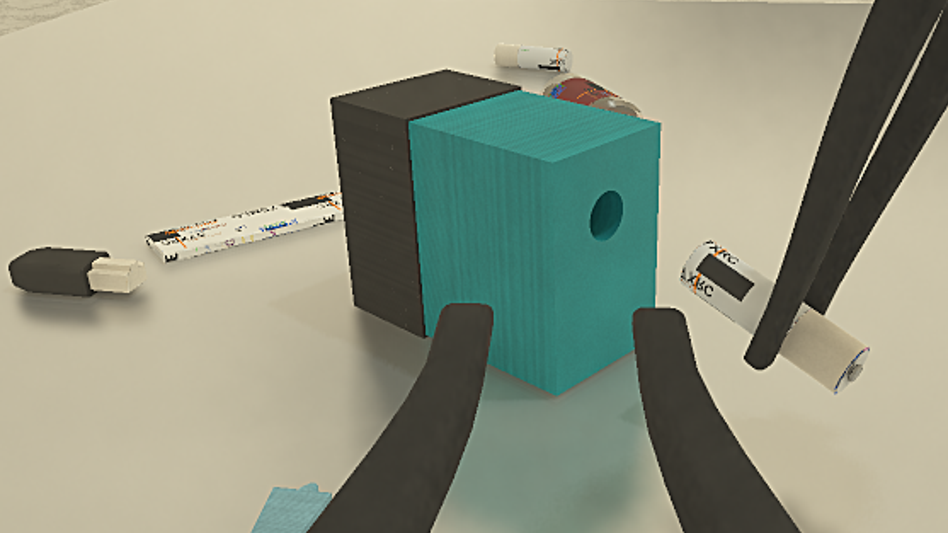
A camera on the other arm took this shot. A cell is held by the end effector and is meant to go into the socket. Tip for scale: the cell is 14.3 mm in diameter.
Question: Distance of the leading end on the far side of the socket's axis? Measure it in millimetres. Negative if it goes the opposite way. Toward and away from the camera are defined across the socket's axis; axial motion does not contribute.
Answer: 2.5
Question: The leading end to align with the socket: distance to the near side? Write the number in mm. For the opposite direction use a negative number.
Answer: 2.5
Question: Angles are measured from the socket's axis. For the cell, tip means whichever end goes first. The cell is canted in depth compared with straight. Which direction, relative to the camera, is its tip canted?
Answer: Toward the camera
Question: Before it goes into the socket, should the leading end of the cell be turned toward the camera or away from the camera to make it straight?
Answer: away
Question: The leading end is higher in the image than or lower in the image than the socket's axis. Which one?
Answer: lower
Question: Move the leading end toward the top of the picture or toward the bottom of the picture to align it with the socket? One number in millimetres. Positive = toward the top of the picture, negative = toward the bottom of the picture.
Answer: 4.5
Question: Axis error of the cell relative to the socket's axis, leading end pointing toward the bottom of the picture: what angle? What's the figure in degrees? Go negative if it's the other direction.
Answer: -16
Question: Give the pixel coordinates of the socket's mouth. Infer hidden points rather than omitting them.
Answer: x=606, y=216
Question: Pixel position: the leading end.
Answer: x=696, y=262
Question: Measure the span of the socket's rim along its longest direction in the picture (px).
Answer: 52 px
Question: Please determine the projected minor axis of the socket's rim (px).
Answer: 31 px
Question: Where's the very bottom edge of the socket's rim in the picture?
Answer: x=598, y=241
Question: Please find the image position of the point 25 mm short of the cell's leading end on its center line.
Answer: x=771, y=314
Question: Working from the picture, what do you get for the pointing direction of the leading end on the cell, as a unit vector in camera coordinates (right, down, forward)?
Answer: [-0.72, -0.55, 0.43]
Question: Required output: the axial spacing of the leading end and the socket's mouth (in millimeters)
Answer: 31.1 mm
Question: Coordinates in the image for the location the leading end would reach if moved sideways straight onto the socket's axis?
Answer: x=697, y=244
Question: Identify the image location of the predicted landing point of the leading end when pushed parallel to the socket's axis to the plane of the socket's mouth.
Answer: x=606, y=232
